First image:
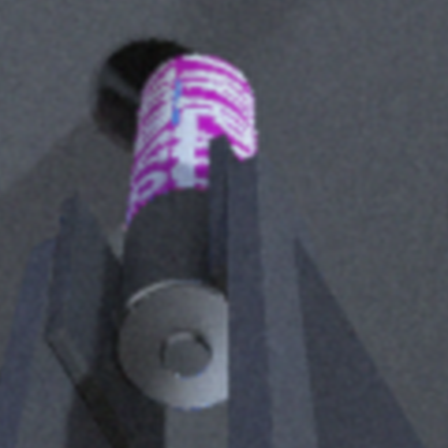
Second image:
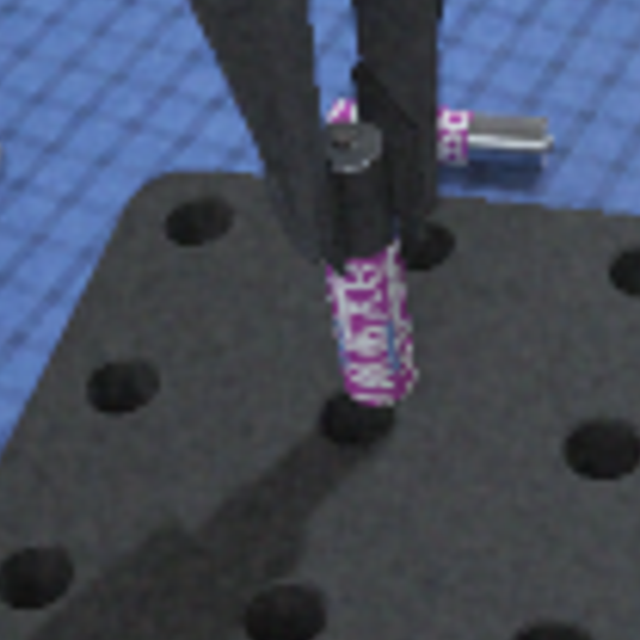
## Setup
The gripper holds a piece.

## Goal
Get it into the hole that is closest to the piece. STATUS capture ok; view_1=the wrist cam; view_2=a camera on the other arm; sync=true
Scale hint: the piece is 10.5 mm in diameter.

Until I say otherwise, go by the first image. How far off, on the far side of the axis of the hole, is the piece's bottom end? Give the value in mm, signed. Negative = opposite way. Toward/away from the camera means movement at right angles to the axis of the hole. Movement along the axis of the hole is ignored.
-1.6
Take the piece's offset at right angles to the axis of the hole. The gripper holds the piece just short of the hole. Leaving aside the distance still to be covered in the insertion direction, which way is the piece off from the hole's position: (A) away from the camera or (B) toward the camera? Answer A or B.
B
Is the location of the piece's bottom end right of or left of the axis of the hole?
Right
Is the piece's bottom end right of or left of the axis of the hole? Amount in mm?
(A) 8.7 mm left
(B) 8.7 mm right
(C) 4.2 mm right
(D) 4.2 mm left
C
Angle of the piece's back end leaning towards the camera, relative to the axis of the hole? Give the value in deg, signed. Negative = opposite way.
0
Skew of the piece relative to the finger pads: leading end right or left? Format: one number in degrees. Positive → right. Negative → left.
0
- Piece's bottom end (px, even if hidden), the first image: [197, 106]
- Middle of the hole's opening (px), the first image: [153, 96]
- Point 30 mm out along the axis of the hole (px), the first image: [138, 237]
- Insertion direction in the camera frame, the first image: [0.02, -0.45, 0.89]
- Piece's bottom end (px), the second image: [379, 380]
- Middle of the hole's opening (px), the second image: [355, 414]
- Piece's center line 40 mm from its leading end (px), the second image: [349, 167]
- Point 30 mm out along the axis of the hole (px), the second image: [331, 266]
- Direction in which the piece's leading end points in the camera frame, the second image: [0.07, 0.59, 0.80]
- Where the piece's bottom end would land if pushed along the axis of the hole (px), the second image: [383, 405]
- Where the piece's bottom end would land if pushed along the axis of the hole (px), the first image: [198, 85]
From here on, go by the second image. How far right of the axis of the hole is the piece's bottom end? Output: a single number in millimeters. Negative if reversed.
+4.4
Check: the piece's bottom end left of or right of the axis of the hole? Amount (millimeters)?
Right, 4.4 mm
